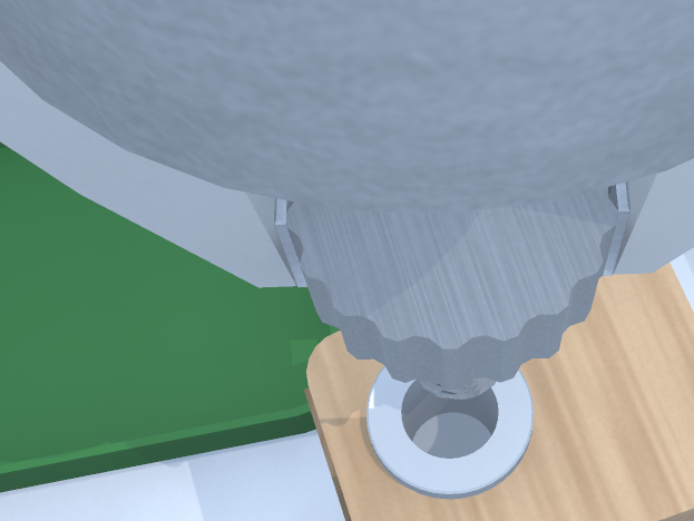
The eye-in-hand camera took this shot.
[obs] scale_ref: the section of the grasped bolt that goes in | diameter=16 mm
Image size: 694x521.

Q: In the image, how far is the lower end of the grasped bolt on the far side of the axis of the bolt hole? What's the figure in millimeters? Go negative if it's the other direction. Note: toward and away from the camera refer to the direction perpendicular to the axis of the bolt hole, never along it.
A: +3.7
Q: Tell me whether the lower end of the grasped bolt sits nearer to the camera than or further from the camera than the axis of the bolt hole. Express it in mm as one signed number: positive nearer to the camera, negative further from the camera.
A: -3.7
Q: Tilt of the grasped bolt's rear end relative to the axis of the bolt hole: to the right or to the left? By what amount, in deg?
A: 0.0°
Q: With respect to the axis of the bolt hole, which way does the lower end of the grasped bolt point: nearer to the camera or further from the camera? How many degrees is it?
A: 0.0°
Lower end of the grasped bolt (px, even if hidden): [457, 355]
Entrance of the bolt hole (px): [449, 411]
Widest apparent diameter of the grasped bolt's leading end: 89 px
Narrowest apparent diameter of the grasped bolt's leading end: 83 px
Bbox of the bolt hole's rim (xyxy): [401, 365, 498, 458]
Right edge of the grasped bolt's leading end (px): [502, 353]
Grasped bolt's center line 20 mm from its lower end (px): [455, 306]
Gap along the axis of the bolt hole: 17.6 mm
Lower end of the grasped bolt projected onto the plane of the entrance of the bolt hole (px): [459, 391]
